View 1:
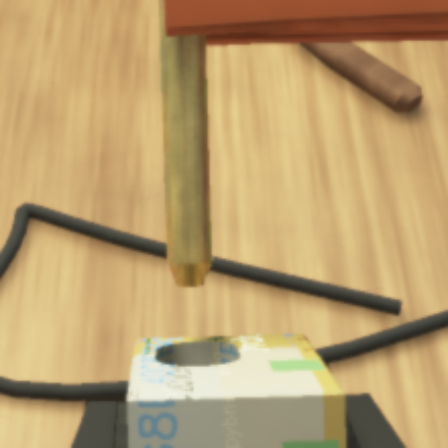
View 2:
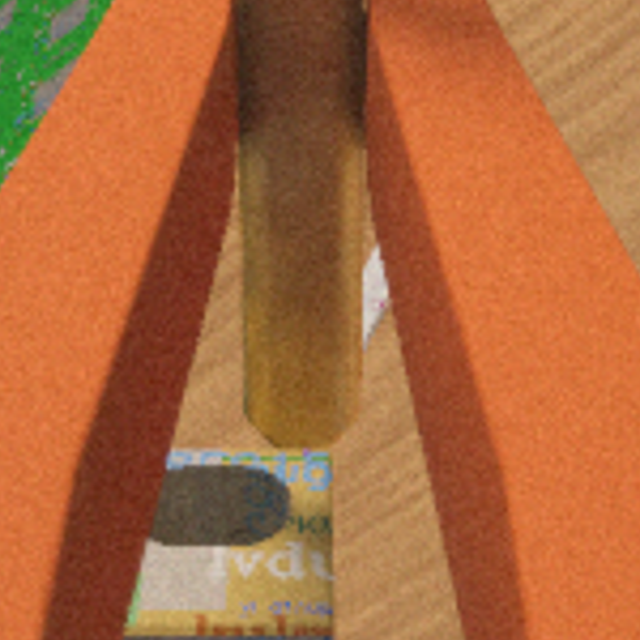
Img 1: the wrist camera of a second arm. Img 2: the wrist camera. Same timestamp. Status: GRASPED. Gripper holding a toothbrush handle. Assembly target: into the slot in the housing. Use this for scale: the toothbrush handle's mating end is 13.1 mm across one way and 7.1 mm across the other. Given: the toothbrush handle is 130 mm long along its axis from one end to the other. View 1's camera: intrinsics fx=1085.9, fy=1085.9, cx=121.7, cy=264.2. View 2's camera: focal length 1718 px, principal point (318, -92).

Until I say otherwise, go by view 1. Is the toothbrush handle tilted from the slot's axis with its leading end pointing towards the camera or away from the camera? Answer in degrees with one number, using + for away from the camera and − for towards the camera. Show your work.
If it were straight, the toothbrush handle would be seen about 82° from end-on
It's seen about 82° from end-on
Its rear end leans 82 - 82 = 0°
=> 0

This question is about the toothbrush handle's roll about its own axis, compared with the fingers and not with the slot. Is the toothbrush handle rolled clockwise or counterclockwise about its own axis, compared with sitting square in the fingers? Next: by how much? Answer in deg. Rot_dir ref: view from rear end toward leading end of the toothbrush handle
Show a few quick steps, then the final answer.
Across its leading end, its midline runs from (176, 284) to (203, 283)
Square in the fingers, that would run from (176, 284) to (203, 283)
So it's rolled about 0°
=> 0°

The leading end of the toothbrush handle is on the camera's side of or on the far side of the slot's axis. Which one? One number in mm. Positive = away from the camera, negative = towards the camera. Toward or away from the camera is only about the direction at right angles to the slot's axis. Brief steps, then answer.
View 1: leading end at (190, 283), slot at (197, 353)
View 2: leading end at (302, 437), slot at (210, 505)
Let g be the gap along the axis, d the offset away from view 1's camera, and s the offset to the right in view 1
s ≈ -0.8 mm
In view 1 it looks 11.2 mm out along the axis: 0.98 g + 0.2 d = 11.2
In view 2 it looks 10.5 mm across the axis (right is positive): 0.99 d - 0.1 s = 10.5
Solving: g = 9.3 mm, d = 10.5 mm
=> 10.5

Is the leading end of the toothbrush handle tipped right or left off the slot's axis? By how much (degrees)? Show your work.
Leading end at (190, 283)
30 mm back along its center line: (184, 95)
If it were straight, that would be at (183, 95)
The difference has a component of 0.3 px right
At about 6.35 px/mm, that's 0.3 / 6.35 = 0.0 mm
Its rear end leans asin(0.0 / 30) = 0° that way
=> 0°
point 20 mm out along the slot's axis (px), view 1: (193, 222)
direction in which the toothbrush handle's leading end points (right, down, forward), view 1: [0.04, 0.99, 0.12]
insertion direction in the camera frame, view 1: [0.04, 0.99, 0.12]
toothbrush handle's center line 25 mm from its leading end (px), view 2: (301, 251)
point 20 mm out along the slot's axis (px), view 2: (206, 363)
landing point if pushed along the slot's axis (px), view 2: (302, 501)
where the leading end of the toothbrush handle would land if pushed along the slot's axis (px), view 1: (191, 340)

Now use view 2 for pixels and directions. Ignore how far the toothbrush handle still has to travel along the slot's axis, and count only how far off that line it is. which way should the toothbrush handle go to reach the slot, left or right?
left

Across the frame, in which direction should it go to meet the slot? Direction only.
left
